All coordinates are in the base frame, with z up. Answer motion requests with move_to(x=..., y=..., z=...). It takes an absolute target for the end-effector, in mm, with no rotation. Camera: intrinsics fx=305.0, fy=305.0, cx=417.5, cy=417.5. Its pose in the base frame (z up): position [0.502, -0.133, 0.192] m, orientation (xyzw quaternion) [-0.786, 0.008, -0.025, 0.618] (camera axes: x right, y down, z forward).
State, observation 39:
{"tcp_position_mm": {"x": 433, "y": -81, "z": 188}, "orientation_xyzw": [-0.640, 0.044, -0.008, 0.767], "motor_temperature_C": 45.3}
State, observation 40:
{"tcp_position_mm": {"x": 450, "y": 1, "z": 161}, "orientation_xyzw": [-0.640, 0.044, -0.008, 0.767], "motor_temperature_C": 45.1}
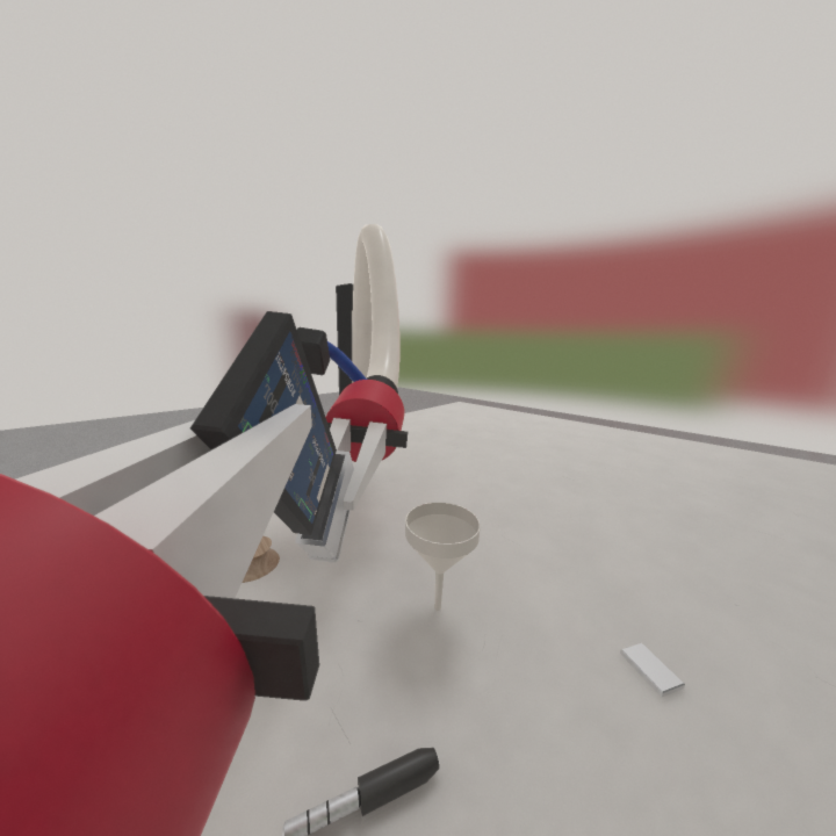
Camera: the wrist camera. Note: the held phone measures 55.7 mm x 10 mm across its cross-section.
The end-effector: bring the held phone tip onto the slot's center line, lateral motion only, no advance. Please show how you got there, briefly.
Now at {"x": 450, "y": 1, "z": 161}
Move by {"x": 3, "y": 1, "z": 1}
x: 450 + 3 = 453
y: 1 + 1 = 2
z: 161 + 1 = 162
Answer: move_to(x=453, y=2, z=162)
